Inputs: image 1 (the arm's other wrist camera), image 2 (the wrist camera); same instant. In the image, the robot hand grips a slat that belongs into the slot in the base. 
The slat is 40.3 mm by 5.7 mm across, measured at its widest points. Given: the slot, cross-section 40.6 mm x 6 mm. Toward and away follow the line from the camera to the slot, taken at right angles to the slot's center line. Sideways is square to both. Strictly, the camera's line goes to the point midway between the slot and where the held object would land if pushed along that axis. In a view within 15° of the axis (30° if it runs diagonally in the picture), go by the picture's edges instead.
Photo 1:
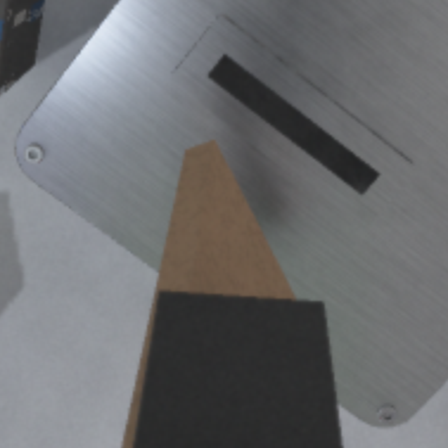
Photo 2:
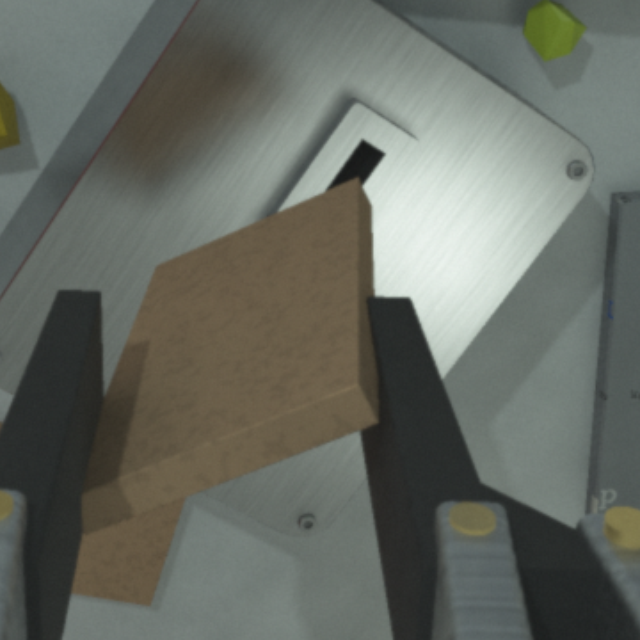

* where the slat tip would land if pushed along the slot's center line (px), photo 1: (248, 190)
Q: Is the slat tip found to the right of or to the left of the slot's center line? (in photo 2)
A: left
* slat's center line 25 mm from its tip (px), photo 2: (250, 292)
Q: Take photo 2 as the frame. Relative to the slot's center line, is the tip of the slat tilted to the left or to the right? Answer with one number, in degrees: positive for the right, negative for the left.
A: 12
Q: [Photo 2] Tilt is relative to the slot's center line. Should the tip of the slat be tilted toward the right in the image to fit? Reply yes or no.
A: no
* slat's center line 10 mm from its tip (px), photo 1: (242, 265)
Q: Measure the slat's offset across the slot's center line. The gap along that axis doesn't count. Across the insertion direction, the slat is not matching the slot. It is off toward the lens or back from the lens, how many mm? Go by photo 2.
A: Toward the lens, 13.9 mm.
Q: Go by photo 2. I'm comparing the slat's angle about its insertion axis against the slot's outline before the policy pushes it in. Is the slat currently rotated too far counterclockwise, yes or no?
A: No.
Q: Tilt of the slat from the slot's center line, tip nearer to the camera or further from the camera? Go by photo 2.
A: further
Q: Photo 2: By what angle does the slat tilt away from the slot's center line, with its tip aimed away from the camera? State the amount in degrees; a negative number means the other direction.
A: 7
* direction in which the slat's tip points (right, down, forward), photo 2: [0.12, -0.31, 0.94]
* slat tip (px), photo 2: (262, 235)
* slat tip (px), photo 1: (245, 231)
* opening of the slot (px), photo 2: (314, 228)
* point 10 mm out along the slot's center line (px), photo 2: (325, 248)
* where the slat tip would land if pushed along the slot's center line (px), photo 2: (242, 192)
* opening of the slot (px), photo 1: (294, 125)
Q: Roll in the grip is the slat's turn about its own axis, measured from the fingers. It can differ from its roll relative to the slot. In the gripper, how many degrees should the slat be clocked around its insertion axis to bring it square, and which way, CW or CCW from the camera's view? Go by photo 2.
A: 28° CW
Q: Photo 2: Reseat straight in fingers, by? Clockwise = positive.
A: +28°
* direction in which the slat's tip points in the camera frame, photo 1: [0.05, -0.45, 0.89]
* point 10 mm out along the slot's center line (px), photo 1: (295, 139)
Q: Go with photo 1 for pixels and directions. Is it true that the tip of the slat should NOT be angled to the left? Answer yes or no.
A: no
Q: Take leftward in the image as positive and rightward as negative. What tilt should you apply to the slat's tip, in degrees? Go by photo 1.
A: 2°
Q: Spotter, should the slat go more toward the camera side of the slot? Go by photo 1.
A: Yes
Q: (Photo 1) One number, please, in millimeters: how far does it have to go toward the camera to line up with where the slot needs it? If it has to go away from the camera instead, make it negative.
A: +13.8 mm
